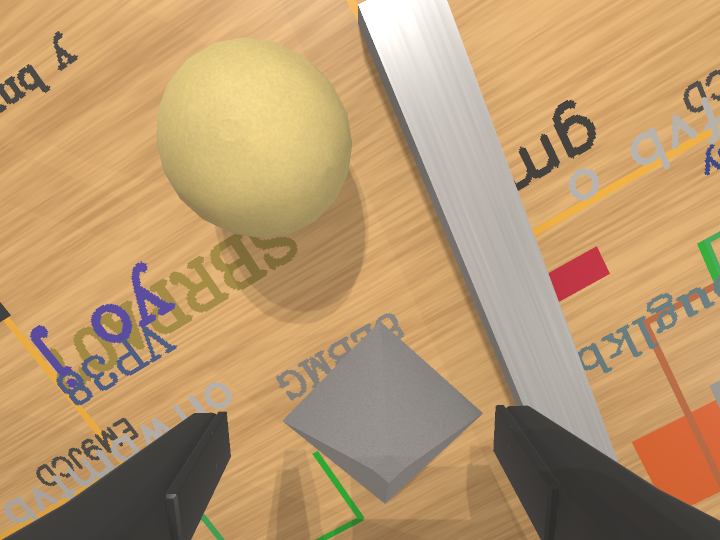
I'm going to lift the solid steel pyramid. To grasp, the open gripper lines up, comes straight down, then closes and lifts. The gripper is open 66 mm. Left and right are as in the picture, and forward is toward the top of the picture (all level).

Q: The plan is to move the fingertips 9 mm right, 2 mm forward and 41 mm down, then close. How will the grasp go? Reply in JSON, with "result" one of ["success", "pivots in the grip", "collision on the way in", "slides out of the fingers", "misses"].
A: {"result": "misses"}

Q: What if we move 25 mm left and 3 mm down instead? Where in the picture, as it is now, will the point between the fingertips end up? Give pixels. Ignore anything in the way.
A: (265, 425)

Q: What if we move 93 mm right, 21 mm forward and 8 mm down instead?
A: (719, 338)

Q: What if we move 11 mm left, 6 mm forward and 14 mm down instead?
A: (321, 380)

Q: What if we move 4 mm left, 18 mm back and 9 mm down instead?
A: (345, 469)

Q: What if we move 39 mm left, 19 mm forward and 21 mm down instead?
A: (226, 331)

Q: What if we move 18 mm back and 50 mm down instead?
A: (360, 394)

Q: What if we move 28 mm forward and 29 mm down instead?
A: (360, 294)
